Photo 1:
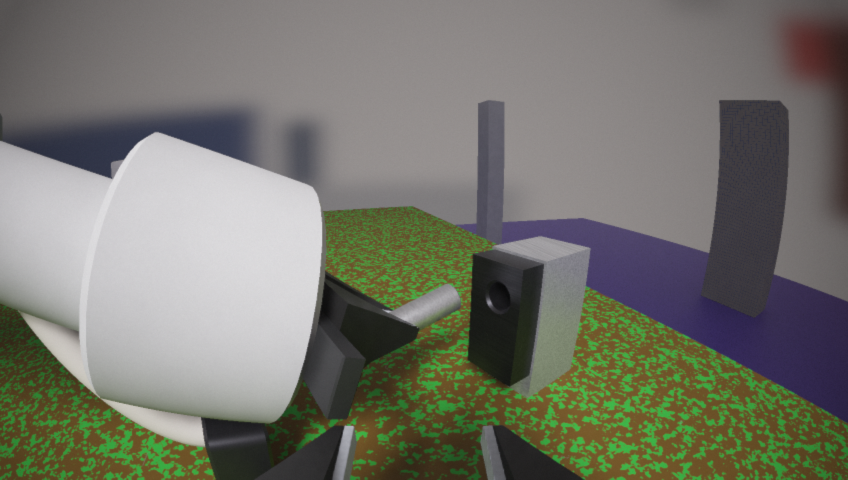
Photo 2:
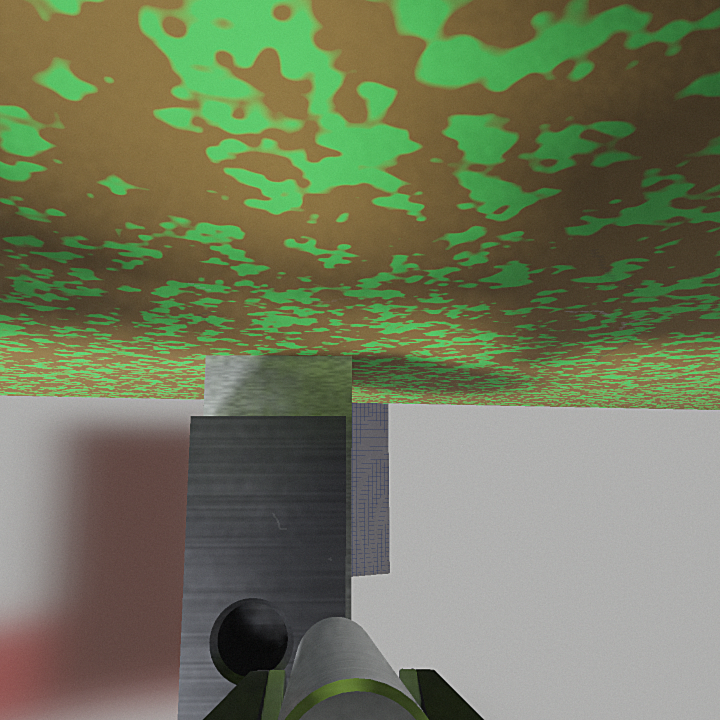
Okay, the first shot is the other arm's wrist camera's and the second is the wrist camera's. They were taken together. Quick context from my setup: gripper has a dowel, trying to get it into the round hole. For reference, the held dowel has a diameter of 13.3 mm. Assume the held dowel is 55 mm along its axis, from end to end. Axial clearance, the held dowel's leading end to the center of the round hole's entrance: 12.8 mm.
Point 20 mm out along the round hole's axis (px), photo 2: (228,693)
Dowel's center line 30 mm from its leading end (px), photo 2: (342,703)
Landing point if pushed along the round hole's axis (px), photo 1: (473,290)
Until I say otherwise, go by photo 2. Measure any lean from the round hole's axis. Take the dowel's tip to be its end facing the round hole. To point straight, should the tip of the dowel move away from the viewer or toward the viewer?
toward
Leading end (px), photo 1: (453,296)
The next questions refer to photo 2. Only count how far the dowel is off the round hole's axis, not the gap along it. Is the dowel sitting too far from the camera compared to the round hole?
No
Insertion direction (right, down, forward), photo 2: [-0.02, 0.14, 0.99]
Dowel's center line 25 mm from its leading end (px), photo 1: (407,320)
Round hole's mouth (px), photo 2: (251,642)
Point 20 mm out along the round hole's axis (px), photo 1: (464,308)
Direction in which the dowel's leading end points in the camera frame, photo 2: [-0.06, 0.36, 0.93]
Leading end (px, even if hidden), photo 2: (335,660)
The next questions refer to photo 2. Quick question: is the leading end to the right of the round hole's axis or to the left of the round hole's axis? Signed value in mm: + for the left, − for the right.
-15
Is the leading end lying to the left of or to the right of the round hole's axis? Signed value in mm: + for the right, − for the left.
15
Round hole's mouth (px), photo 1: (497,297)
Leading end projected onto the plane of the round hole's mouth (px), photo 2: (336,632)
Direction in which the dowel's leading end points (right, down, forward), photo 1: [0.82, -0.35, 0.45]
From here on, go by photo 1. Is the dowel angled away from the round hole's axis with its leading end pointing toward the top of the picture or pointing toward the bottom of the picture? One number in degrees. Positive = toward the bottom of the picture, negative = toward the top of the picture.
-10
